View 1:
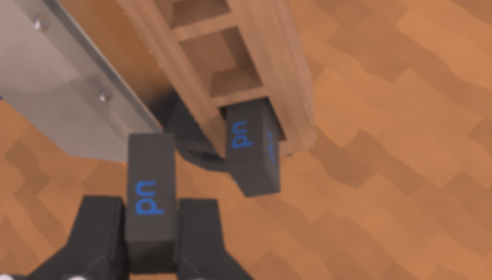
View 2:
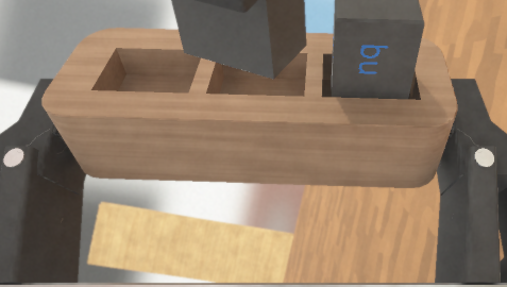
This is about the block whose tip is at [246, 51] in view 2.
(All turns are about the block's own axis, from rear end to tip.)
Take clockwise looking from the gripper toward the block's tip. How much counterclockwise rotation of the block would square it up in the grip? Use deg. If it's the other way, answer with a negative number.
+3.5
